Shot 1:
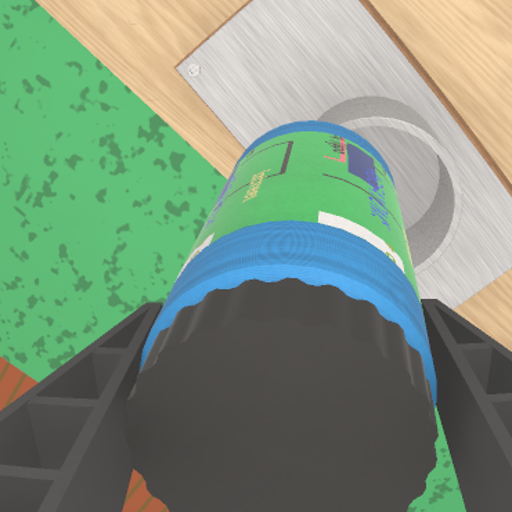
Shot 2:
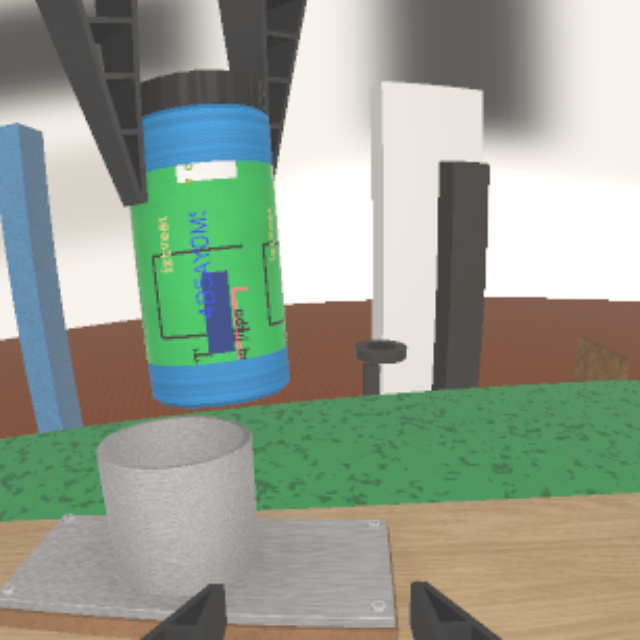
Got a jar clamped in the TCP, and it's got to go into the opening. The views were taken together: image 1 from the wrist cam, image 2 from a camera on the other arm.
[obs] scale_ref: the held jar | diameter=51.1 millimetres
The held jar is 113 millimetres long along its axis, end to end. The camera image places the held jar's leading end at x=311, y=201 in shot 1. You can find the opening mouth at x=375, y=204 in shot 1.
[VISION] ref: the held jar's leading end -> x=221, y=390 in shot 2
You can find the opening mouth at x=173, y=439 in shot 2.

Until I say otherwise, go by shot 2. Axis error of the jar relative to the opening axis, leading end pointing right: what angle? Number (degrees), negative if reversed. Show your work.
Leading end at x=221, y=390
50 mm back along its center line: x=207, y=256
If it were straight, that would be at x=213, y=256
The difference has a component of 5.8 px left
At about 2.83 px/mm, that's 5.8 / 2.83 = 2.0 mm
Its rear end leans asin(2.0 / 50) = 2° that way, so its leading end points right
Answer: 2
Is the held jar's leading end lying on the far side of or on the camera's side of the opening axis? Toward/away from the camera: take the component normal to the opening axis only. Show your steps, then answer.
Shot 2: leading end at x=221, y=390, opening at x=173, y=439
Shot 1: leading end at x=311, y=201, opening at x=375, y=204
Let g be the gap along the axis, d the offset away from shot 2's camera, and s the offset to the right in shot 2
s ≈ 19.4 mm
In shot 2 it looks 16.1 mm out along the axis: 0.95 g + 0.32 d - 0.01 s = 16.1
In shot 1 it looks -19.0 mm across the axis (right is positive): -0.68 d - 0.73 s = -19.0
Solving: g = 14.8 mm, d = 7.1 mm
Answer: Far side
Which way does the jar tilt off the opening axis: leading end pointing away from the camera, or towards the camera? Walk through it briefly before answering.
If it were straight, the jar would be seen about 75° from end-on
It's seen about 77° from end-on
Its rear end leans 77 - 75 = 2° away from the camera, so its leading end points towards the camera
Answer: Towards
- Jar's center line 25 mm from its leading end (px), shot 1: x=307, y=232
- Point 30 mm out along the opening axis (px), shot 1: x=379, y=235
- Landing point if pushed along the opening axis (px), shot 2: x=224, y=428
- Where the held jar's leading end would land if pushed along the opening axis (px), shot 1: x=314, y=188
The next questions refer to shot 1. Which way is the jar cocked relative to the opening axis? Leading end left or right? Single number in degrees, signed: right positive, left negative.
-1
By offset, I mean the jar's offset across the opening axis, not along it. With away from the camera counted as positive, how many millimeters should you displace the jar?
5.0 mm
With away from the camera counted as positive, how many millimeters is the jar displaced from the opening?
-5.0 mm
